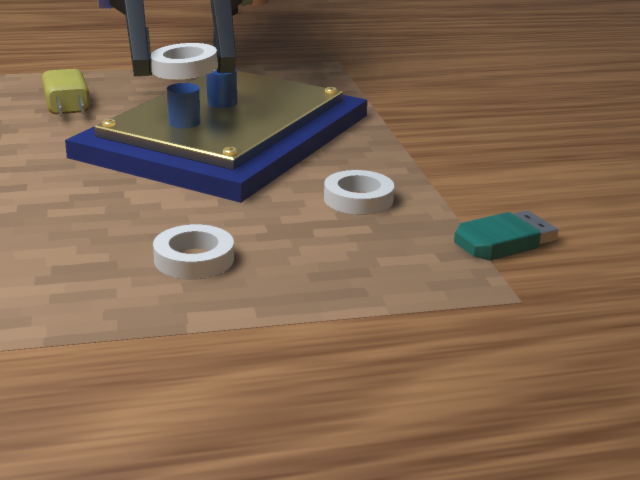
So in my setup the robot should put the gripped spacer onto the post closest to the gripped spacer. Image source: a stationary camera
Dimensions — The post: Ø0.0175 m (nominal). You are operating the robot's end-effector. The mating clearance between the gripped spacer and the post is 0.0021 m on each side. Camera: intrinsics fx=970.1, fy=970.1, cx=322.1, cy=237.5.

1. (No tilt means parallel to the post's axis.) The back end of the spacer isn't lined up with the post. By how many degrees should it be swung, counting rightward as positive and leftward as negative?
+4.5°
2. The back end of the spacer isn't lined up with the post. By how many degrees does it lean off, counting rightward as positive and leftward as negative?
-4.5°
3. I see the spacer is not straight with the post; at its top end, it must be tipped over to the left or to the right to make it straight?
It must be tipped to the right.
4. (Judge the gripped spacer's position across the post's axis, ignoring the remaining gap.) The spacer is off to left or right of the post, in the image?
Right
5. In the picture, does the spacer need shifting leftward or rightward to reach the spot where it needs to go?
It needs shifting leftward.
